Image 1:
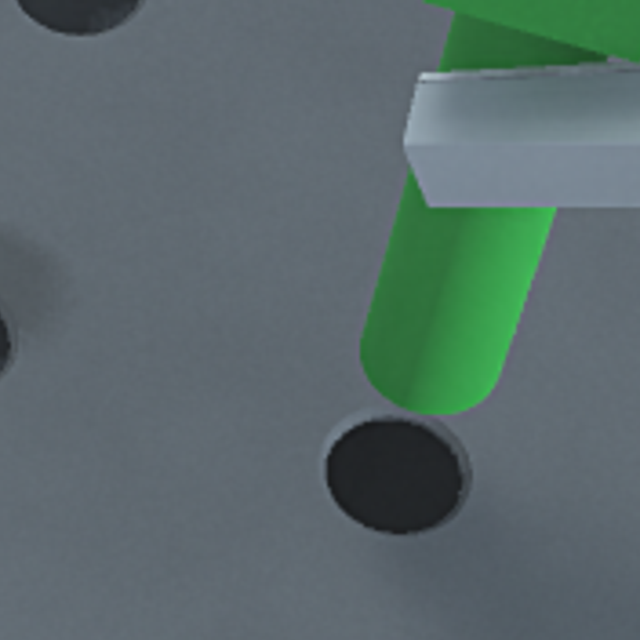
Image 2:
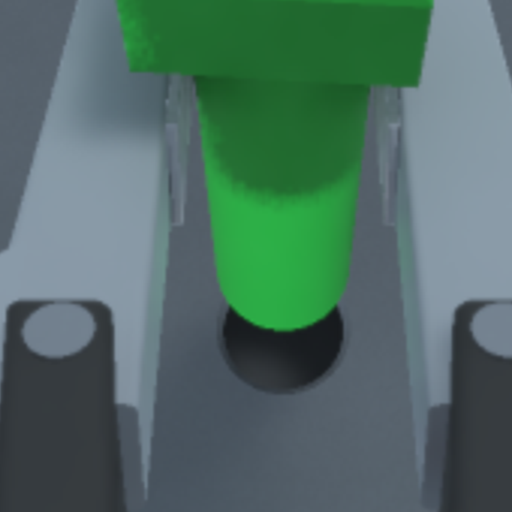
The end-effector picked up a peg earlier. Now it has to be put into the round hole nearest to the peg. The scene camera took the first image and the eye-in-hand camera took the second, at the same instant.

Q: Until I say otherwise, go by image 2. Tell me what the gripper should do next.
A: It's lined up and straight, so push it straight in.
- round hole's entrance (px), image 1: (395, 470)
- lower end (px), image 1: (430, 354)
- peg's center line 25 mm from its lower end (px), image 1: (469, 230)
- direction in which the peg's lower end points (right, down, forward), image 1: [-0.02, 0.41, 0.91]
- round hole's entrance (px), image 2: (283, 327)
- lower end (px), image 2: (283, 264)
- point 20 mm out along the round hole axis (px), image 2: (283, 279)
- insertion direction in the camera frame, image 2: [0.00, 0.50, 0.86]
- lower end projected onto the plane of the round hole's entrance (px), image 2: (282, 326)
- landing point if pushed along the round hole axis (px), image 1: (394, 470)
